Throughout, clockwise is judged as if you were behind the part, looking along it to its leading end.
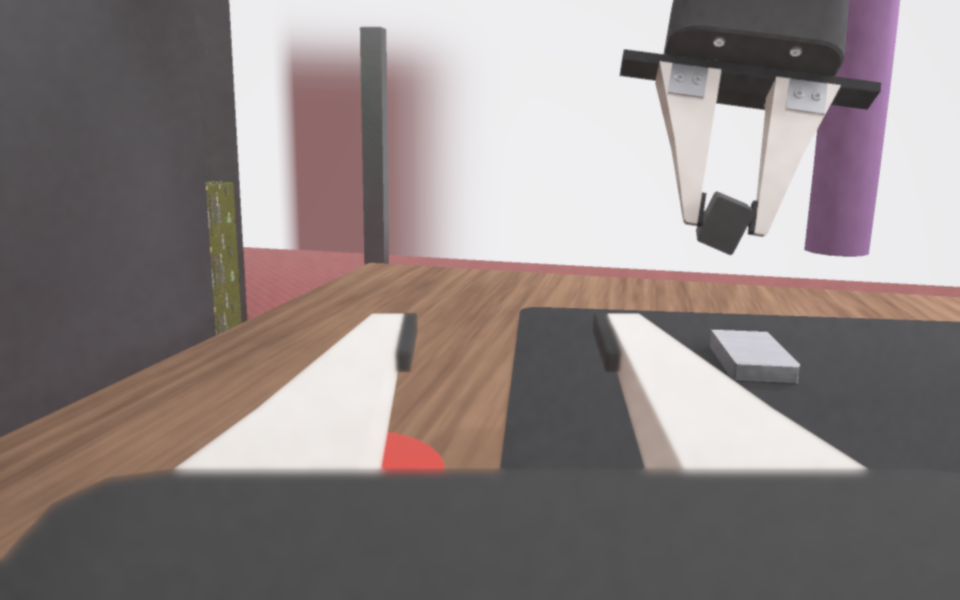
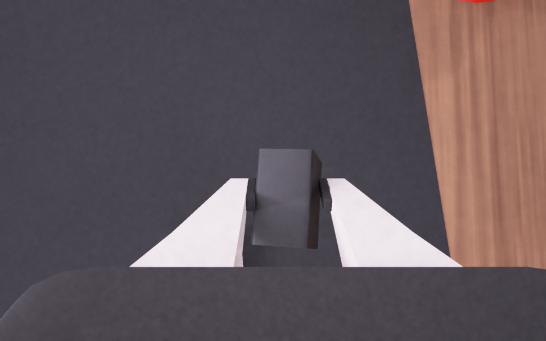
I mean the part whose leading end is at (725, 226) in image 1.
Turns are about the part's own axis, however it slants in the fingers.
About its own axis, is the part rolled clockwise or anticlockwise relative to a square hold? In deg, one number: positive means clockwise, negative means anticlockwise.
-14
